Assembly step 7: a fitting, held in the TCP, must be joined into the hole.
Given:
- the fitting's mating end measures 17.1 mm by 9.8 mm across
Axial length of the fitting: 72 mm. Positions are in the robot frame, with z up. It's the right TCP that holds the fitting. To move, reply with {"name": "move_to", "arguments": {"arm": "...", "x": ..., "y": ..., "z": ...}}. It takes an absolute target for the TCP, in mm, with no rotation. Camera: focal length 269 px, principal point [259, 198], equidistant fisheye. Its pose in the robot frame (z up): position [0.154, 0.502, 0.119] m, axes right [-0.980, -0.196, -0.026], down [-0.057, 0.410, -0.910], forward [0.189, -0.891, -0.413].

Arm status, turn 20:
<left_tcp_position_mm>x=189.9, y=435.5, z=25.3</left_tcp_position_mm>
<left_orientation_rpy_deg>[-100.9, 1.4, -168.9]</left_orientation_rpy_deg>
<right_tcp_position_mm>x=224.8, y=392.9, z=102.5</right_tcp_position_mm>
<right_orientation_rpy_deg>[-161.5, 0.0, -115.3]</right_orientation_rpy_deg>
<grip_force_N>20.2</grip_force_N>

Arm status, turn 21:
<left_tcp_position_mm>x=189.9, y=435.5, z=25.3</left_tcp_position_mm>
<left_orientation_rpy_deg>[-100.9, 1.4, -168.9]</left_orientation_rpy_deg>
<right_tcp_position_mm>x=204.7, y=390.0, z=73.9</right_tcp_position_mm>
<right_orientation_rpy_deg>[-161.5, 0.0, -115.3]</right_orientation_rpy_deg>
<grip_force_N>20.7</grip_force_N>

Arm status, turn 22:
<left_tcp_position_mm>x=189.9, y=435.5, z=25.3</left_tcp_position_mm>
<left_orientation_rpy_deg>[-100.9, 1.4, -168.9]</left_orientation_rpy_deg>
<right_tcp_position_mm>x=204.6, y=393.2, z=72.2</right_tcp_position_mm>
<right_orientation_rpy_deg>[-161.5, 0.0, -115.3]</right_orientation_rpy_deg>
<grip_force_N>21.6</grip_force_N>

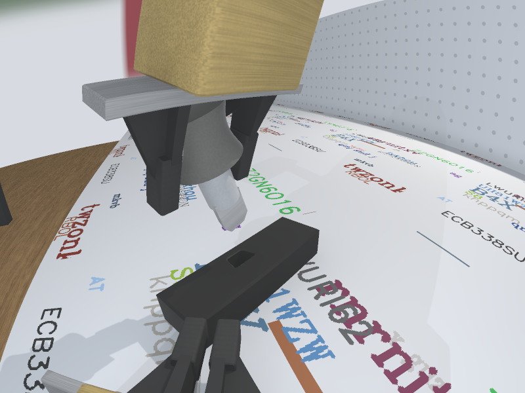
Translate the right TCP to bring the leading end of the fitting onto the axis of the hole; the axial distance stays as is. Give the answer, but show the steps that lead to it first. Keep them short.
Now at x=204.6, y=393.2, z=72.2
Move by x=-2.3, y=2.8, z=0.0
x: 204.6 - 2.3 = 202.3
y: 393.2 + 2.8 = 396.0
z: 72.2 + 0.0 = 72.2
Answer: {"name": "move_to", "arguments": {"arm": "right", "x": 202.3, "y": 396.0, "z": 72.2}}
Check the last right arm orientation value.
[-161.5, 0.0, -115.3]
